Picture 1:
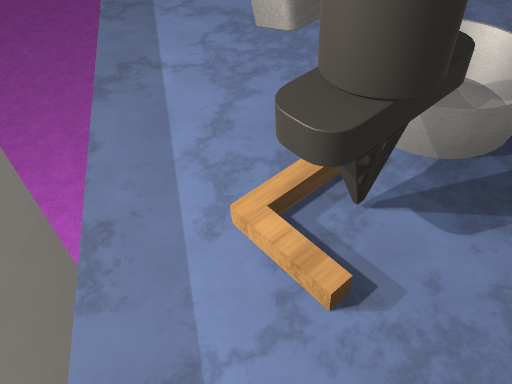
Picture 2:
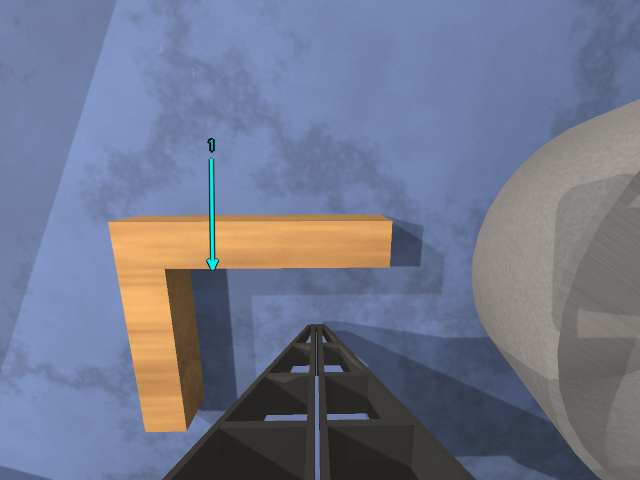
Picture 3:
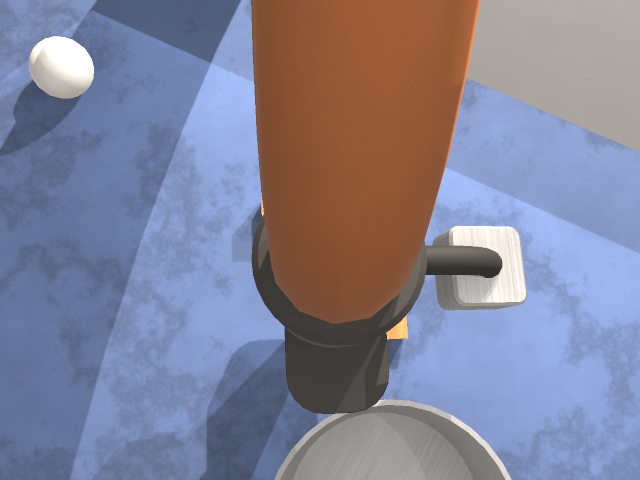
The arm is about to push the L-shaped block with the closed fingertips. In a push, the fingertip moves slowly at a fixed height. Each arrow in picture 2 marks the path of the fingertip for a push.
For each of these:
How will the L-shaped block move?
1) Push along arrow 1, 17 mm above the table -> It slides along with almost no turn.
